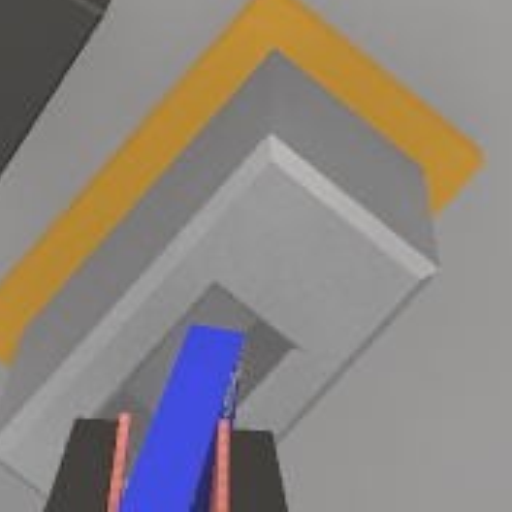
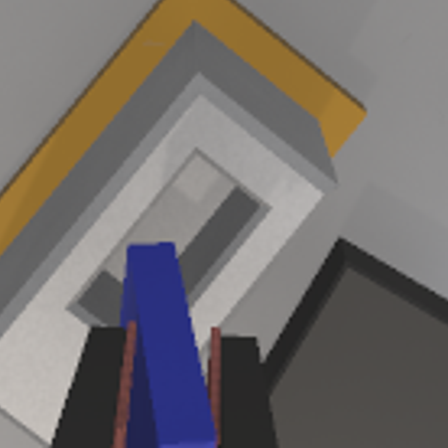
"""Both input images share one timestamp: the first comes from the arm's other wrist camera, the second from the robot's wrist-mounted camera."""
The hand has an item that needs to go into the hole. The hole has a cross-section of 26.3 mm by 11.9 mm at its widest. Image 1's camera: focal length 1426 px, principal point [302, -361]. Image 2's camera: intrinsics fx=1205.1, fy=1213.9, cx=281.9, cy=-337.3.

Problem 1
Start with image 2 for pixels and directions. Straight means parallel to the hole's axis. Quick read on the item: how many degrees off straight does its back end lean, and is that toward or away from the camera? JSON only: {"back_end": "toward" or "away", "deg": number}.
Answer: {"back_end": "away", "deg": 5.3}
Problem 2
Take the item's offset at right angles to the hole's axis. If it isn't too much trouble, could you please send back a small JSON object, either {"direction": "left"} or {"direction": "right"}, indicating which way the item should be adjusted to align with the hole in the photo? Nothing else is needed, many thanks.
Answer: {"direction": "right"}
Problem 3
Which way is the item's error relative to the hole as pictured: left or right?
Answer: Left
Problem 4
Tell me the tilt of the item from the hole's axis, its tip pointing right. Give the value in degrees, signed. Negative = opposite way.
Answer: -6.9
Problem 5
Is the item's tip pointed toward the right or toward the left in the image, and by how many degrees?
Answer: Toward the left, 6.9°
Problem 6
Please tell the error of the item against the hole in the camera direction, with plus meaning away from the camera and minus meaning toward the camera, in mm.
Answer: +4 mm
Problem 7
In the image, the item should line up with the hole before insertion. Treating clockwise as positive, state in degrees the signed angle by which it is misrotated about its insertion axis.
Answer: -34.4°
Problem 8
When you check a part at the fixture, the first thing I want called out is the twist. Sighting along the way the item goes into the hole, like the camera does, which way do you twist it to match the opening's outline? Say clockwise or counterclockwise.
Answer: clockwise
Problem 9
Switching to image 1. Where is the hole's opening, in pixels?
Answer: [183, 400]
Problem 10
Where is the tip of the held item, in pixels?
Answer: [208, 414]
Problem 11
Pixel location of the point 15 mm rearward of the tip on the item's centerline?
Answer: [181, 498]
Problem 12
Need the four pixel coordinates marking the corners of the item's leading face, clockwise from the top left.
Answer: [191, 322], [244, 331], [225, 506], [172, 496]
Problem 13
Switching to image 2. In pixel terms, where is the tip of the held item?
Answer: [143, 314]
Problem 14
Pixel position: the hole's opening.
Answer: [169, 257]
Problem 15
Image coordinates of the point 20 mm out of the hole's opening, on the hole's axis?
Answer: [169, 339]
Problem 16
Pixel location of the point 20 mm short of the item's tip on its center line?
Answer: [160, 422]
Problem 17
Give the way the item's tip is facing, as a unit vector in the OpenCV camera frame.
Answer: [-0.21, -0.11, 0.97]
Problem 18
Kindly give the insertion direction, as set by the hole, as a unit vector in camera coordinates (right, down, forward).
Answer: [-0.10, -0.01, 1.00]
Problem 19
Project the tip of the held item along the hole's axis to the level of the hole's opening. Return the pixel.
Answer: [144, 285]
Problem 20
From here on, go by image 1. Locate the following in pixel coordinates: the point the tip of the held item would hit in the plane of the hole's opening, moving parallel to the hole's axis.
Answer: [212, 372]
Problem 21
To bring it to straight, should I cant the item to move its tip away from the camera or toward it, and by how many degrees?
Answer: Tip toward the camera, 4.6°
